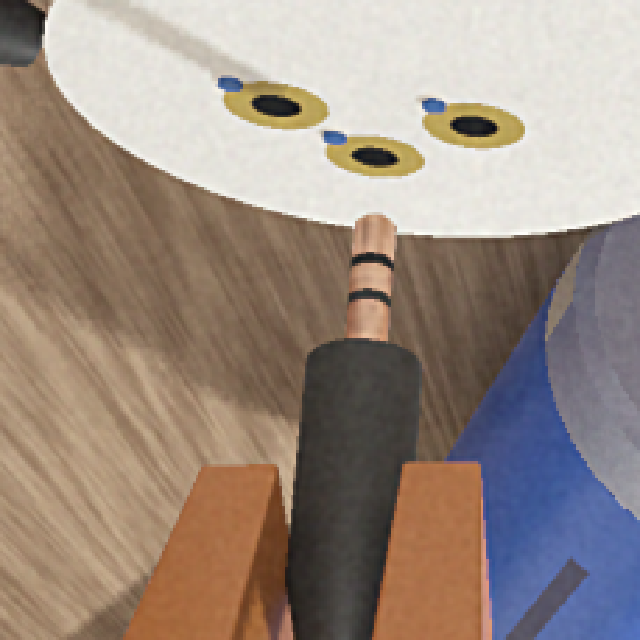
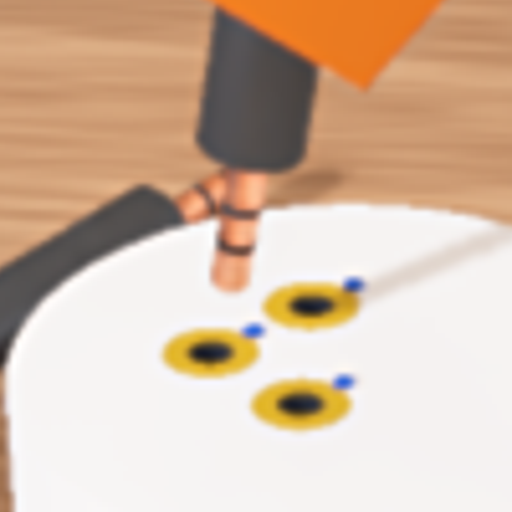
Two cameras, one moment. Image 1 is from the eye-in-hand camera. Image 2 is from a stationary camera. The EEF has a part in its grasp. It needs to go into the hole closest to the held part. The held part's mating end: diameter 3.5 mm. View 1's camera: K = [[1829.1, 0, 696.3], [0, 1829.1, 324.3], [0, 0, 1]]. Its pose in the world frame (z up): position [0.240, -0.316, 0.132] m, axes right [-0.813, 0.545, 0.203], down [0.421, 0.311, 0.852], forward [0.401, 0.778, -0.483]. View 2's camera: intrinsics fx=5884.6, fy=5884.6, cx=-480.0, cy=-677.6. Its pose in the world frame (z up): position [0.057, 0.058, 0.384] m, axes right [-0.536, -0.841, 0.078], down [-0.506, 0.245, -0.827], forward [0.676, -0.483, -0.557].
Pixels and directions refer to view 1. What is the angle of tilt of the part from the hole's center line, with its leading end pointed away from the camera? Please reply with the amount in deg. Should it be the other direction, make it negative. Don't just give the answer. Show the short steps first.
If it were straight, the part would be seen about 68° from end-on
It's seen about 57° from end-on
Its tail end leans 68 - 57 = 11° towards the camera, so its leading end points away from the camera
=> +11

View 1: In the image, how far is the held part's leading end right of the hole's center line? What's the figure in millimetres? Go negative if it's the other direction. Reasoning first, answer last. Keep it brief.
Leading end at (375, 221), hole at (375, 156)
Gap along the axis ≈ 6.8 mm
Pushed straight in, it lands at (383, 148)
Its miss has a component of 7.0 px right
Scale that way ≈ 11.76 px/mm
Offset = 7.0 / 11.76 = 0.6 mm
=> +0.6

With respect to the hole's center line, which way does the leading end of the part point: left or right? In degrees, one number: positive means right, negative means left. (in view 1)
-1

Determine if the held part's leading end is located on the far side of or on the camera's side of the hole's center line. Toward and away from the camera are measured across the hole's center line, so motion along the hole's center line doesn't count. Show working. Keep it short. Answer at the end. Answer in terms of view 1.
View 1: leading end at (375, 221), hole at (375, 156)
View 2: leading end at (228, 287), hole at (210, 353)
Let g be the gap along the axis, d the offset away from view 1's camera, and s the offset to the right in view 1
s ≈ 0.6 mm
In view 1 it looks 5.4 mm out along the axis: 0.91 g + 0.41 d = 5.4
In view 2 it looks 1.8 mm across the axis (right is positive): -0.99 d - 0.13 s = 1.8
Solving: g = 6.8 mm, d = -1.9 mm
=> Camera's side
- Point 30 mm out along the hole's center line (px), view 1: (341, 491)
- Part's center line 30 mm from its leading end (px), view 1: (350, 550)
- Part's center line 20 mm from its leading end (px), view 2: (260, 83)
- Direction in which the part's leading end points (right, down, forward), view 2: [-0.08, 0.91, 0.40]
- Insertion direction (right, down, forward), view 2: [0.09, 0.93, 0.35]
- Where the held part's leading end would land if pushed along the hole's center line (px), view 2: (232, 357)

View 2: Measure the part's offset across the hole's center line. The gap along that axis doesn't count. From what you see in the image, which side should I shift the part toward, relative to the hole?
The left

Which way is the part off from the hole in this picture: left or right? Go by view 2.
right
